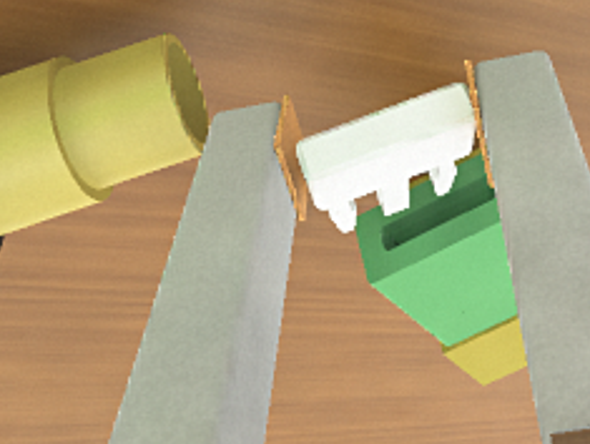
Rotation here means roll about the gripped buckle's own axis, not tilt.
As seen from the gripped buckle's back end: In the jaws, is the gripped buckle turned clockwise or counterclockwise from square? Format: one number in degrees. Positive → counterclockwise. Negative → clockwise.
13
